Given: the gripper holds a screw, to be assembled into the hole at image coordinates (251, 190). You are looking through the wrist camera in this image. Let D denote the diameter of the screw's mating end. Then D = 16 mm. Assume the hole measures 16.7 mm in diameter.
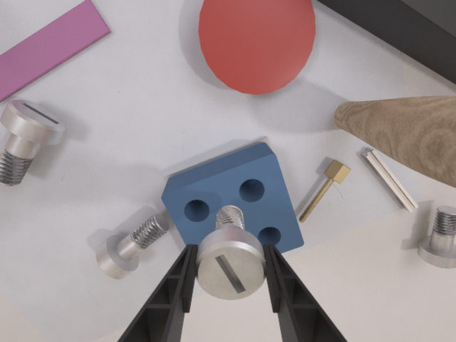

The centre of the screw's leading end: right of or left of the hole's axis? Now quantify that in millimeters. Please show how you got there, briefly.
Leading end at (229, 216), hole at (251, 190)
Gap along the axis ≈ 17.1 mm
Pushed straight in, it lands at (228, 203)
Its miss has a component of 26.2 px left
Scale that way ≈ 1.54 px/mm
Offset = 26.2 / 1.54 = 17.0 mm
Answer: left, 17.0 mm
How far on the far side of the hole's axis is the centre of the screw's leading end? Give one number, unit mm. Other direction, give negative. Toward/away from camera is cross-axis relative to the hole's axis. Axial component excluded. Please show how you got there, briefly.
Leading end at (229, 216), hole at (251, 190)
Gap along the axis ≈ 17.1 mm
Pushed straight in, it lands at (228, 203)
Its miss has a component of 6.2 px farther from the camera
Scale that way ≈ 1.38 px/mm
Offset = 6.2 / 1.38 = 4.5 mm
Answer: 4.5
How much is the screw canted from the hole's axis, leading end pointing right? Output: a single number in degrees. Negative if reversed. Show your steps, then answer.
Leading end at (229, 216)
30 mm back along its center line: (230, 247)
If it were straight, that would be at (234, 248)
The difference has a component of 3.8 px left
At about 2.07 px/mm, that's 3.8 / 2.07 = 1.8 mm
Its back end leans asin(1.8 / 30) = 3° that way, so its leading end points right
Answer: 3
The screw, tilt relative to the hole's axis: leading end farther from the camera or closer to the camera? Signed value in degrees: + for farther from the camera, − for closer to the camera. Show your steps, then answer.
Leading end at (229, 216)
30 mm back along its center line: (230, 247)
If it were straight, that would be at (234, 248)
The difference has a component of 2.1 px closer to the camera
At about 1.72 px/mm, that's 2.1 / 1.72 = 1.2 mm
Its back end leans asin(1.2 / 30) = 2° that way, so its leading end points farther from the camera
Answer: 2
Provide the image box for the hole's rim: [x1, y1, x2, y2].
[239, 178, 264, 202]
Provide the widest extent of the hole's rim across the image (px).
26 px
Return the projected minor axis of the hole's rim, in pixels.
23 px
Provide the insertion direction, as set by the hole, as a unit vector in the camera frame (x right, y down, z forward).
[-0.07, -0.35, 0.93]
